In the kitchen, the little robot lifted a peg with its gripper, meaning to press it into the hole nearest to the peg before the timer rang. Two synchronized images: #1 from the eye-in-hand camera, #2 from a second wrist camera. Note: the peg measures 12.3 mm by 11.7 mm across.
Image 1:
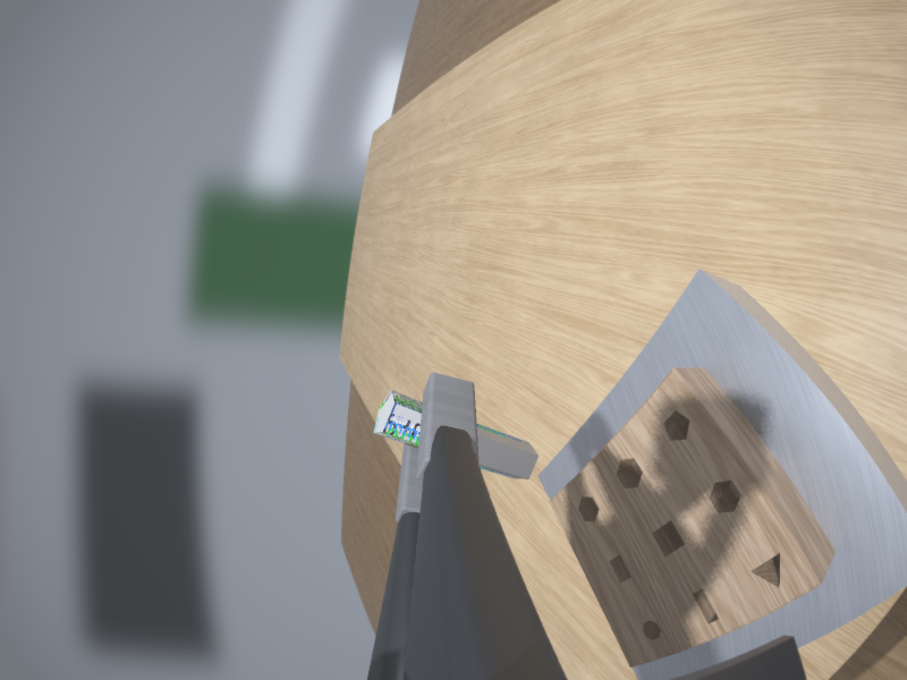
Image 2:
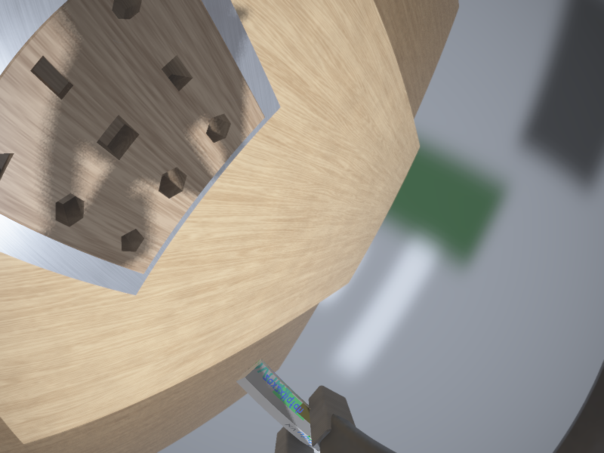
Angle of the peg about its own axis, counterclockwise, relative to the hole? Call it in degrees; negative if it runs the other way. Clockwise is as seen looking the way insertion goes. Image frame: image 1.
+2.9
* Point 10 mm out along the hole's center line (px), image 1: (665, 429)
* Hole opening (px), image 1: (676, 426)
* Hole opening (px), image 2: (131, 241)
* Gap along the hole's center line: 0.0881 m
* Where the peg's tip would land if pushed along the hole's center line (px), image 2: (132, 236)
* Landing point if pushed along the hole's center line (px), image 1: (674, 432)
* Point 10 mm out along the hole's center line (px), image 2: (139, 252)
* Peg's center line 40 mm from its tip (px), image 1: (406, 421)
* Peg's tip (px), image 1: (524, 462)
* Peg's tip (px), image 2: (249, 369)

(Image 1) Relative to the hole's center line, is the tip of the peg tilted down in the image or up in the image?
Down

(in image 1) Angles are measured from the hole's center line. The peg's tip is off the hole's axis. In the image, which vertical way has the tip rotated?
Down

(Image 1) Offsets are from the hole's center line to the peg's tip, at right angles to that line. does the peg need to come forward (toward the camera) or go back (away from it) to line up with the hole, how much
forward, 1.6 mm

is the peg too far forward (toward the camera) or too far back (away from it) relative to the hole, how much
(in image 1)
too far back, 1.6 mm
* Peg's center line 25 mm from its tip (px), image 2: (299, 417)

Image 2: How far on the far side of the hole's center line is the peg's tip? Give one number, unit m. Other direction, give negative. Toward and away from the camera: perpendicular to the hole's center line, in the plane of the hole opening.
-0.0021

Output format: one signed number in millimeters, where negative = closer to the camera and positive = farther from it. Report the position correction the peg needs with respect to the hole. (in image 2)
2.1
